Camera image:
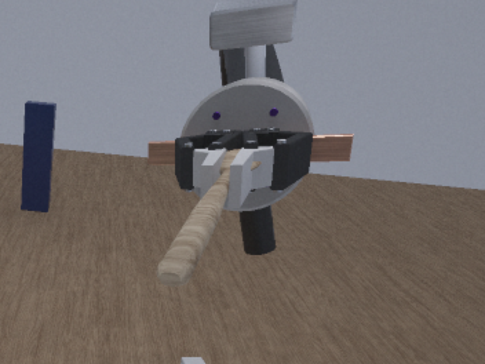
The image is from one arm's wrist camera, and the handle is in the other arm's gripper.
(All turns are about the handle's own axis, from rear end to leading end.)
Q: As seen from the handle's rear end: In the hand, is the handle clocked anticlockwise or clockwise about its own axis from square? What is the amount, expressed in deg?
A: Clockwise, 0.1°

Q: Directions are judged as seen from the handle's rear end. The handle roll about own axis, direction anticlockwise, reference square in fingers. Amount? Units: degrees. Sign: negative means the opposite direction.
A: -0.1

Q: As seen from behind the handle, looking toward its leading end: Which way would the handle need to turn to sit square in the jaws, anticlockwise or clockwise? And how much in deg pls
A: Anticlockwise, 0.1°
